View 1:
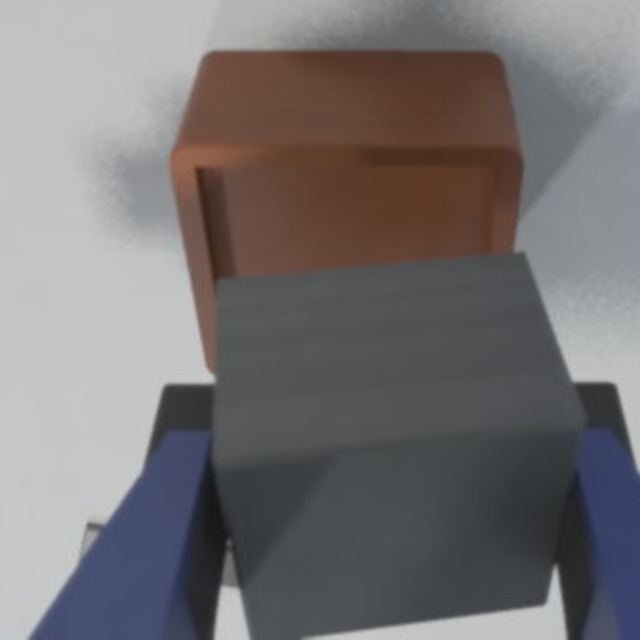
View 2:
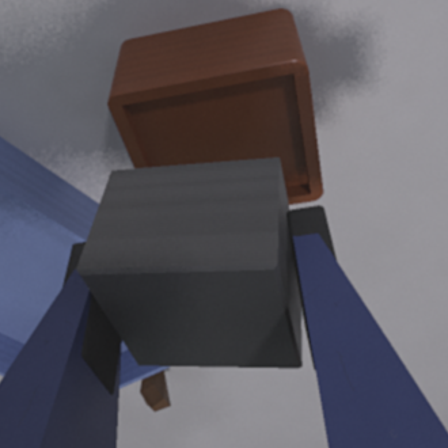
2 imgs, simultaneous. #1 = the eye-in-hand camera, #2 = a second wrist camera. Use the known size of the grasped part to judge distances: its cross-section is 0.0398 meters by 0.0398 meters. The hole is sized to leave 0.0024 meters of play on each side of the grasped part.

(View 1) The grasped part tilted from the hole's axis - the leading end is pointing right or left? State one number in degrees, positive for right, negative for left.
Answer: -7

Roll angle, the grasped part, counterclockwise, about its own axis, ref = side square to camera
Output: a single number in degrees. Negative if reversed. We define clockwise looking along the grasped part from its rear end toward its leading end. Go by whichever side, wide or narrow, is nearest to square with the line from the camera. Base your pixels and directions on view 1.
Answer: -5

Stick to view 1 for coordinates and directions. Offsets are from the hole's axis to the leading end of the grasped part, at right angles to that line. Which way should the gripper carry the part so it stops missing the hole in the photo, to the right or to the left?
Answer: It should carry it to the left.

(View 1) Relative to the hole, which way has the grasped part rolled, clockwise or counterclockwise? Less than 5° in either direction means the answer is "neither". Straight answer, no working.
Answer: neither

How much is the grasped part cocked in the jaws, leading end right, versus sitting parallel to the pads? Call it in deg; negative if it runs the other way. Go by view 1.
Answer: -7

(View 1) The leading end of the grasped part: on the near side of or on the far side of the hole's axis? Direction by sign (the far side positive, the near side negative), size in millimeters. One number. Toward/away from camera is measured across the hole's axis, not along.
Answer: -3

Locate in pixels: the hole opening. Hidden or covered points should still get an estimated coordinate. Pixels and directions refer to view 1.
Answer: (350, 276)

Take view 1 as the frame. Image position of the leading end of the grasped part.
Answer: (374, 363)

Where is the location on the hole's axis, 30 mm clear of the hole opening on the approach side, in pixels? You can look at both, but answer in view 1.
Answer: (342, 430)

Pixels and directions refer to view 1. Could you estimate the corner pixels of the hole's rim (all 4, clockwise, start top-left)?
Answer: (193, 166), (498, 167), (479, 367), (226, 367)

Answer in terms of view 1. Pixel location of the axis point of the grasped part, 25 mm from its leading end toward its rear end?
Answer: (399, 520)

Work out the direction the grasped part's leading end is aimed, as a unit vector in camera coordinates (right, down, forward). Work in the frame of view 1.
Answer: [-0.14, -0.61, 0.78]

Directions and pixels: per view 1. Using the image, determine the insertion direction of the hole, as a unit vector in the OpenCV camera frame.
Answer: [-0.01, -0.62, 0.78]

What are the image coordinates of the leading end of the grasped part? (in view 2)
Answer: (211, 217)

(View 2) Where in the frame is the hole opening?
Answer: (223, 153)

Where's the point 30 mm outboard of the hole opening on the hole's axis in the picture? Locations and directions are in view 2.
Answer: (227, 240)

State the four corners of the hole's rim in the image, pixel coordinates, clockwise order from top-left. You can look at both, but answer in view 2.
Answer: (121, 105), (293, 73), (311, 194), (167, 216)

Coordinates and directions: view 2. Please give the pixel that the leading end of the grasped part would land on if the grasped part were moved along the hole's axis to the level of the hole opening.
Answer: (210, 161)

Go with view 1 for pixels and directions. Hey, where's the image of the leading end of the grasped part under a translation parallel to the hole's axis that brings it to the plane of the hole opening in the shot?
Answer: (376, 265)
